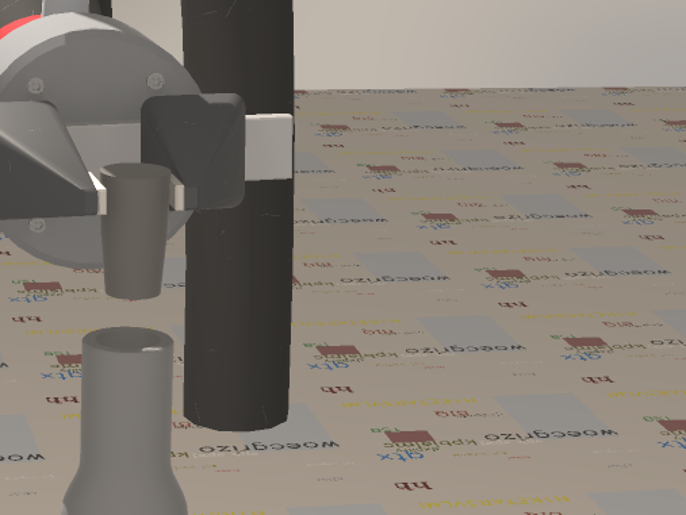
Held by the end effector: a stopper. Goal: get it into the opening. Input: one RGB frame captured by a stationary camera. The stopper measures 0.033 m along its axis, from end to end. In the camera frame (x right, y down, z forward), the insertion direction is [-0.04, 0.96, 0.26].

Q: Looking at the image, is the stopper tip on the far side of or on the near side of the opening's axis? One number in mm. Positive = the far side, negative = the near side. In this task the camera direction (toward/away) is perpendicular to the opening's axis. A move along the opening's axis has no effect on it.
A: -5.6
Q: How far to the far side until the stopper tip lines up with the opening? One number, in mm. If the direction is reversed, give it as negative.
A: 5.6
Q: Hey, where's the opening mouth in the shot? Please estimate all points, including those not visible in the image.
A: (127, 339)
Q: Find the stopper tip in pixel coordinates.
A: (132, 292)
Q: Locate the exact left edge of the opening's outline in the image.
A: (94, 338)
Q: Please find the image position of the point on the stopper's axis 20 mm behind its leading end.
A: (134, 218)
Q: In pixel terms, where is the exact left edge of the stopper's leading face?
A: (105, 291)
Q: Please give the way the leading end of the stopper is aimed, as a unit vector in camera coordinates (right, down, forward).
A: [-0.04, 0.96, 0.26]
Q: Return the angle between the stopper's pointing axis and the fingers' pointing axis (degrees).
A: 91
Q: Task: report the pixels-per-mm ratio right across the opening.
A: 3.7
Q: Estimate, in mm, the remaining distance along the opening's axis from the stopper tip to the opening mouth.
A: 14.8 mm
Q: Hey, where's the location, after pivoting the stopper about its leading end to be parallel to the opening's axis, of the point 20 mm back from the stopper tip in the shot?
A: (134, 218)
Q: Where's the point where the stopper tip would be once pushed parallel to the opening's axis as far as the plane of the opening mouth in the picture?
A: (131, 345)
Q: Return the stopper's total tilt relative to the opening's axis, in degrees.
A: 0
